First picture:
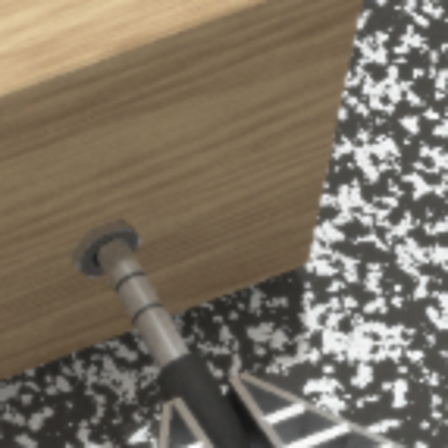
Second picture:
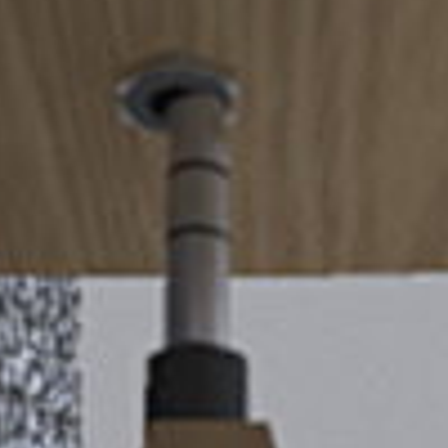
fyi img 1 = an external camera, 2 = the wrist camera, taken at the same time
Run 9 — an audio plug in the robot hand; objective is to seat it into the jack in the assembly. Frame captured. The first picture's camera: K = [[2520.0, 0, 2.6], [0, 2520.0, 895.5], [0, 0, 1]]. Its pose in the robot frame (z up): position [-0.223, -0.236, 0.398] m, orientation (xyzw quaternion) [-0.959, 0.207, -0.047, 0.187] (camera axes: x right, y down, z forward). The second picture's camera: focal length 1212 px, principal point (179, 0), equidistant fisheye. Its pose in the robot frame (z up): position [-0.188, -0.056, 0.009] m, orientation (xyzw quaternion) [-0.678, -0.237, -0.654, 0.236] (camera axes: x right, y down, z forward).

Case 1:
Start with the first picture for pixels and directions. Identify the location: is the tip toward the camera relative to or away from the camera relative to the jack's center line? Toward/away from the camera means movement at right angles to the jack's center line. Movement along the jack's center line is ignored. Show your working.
The first picture: tip at (109, 246), jack at (108, 253)
The second picture: tip at (197, 104), jack at (177, 103)
Let g be the gap along the axis, d the offset away from the first picture's camera, and s the offset to the right in the first picture
s ≈ 0.7 mm
In the first picture it looks -0.9 mm out along the axis: 0.85 g + 0.52 d = -0.9
In the second picture it looks 2.2 mm across the axis (right is positive): -0.92 d + 0.38 s = 2.2
Solving: g = 0.2 mm, d = -2.1 mm
Final answer: Toward
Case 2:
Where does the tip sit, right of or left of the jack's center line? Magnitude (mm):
Right, 0.7 mm
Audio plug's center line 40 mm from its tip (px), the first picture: (204, 413)
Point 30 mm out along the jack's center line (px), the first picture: (178, 376)
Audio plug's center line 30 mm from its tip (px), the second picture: (196, 363)
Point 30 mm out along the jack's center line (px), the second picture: (173, 361)
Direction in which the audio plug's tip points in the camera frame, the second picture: [0.01, -0.78, 0.63]
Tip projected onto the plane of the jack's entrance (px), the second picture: (197, 103)
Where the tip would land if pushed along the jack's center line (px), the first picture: (109, 246)
